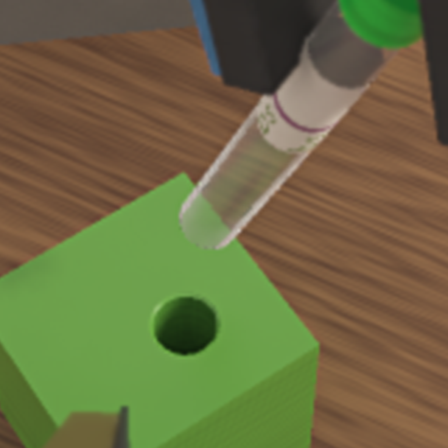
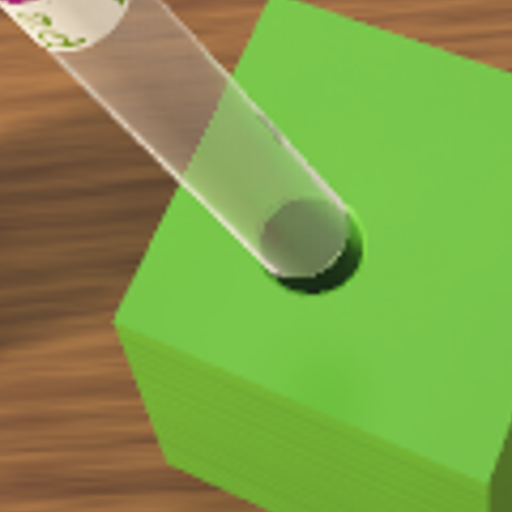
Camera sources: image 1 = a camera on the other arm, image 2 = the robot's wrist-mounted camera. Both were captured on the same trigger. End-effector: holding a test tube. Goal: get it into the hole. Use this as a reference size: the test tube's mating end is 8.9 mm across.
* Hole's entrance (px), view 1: (185, 324)
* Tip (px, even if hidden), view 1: (207, 222)
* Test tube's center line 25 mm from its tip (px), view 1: (254, 165)
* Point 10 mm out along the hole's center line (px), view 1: (183, 293)
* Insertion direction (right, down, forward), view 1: [-0.01, 0.56, 0.83]
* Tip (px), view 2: (304, 234)
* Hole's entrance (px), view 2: (310, 243)
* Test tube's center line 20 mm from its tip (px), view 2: (206, 131)
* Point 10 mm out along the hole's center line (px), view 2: (303, 199)
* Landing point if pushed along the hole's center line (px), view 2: (318, 318)
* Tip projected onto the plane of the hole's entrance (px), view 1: (208, 284)

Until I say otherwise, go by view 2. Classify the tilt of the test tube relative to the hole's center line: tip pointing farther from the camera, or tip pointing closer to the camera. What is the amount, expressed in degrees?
4° closer

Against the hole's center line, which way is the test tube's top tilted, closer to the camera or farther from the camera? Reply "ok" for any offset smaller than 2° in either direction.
Farther

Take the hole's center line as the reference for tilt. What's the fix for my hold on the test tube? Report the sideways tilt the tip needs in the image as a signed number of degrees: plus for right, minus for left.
-19°

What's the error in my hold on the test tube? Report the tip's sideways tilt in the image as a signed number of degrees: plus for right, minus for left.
19°

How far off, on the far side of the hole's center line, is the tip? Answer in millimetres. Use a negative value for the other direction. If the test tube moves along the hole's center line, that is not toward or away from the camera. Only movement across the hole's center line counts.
-7.7
